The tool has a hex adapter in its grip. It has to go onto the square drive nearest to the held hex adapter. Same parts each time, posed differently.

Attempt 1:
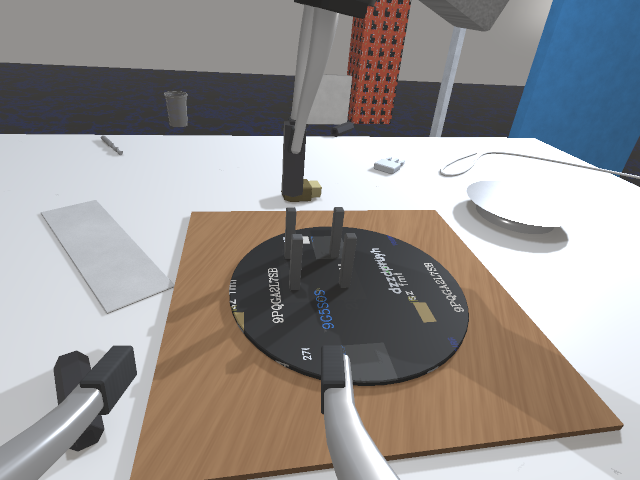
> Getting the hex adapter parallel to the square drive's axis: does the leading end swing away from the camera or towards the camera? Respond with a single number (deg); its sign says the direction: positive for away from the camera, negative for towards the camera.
0
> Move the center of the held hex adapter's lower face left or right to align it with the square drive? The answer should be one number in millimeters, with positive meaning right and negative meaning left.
0
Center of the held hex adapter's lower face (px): (292, 192)
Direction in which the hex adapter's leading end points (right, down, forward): [-0.08, 0.86, 0.51]

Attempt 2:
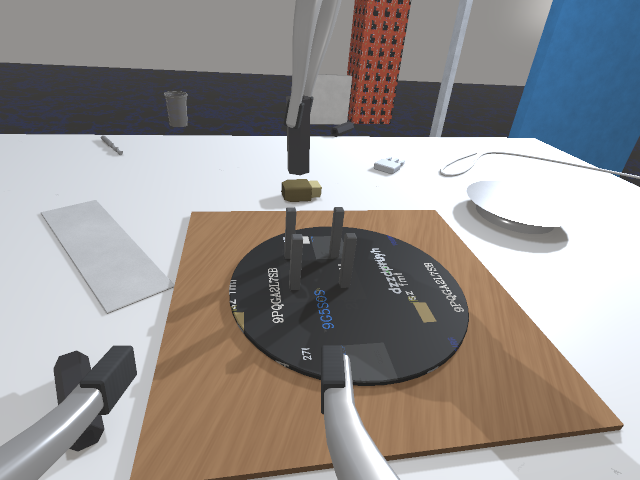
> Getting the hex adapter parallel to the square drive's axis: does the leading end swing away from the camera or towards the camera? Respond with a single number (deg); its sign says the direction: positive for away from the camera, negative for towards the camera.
0
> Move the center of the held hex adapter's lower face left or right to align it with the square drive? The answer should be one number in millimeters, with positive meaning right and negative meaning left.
-3
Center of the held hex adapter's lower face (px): (298, 171)
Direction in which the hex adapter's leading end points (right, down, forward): [-0.03, 0.86, 0.51]

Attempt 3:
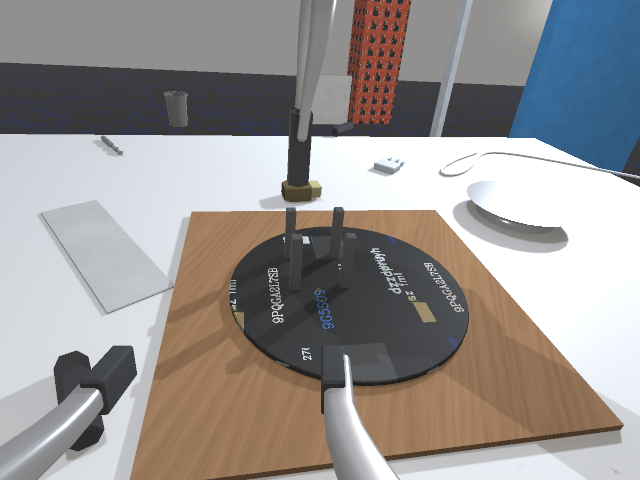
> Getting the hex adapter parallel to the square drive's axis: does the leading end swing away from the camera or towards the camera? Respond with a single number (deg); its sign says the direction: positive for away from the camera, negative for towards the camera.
0
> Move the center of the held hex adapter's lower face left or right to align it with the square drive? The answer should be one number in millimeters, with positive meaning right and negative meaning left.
-3
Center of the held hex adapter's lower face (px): (297, 182)
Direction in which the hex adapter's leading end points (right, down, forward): [-0.08, 0.86, 0.51]

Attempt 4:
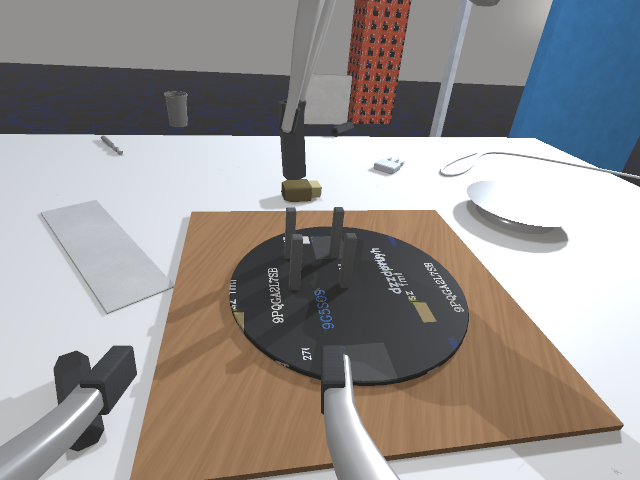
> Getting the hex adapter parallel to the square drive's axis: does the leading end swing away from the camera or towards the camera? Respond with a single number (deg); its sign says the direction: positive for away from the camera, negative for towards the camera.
+1
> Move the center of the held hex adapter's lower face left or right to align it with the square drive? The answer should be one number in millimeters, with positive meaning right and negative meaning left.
-1
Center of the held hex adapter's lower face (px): (294, 176)
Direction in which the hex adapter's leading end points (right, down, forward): [0.02, 0.87, 0.49]
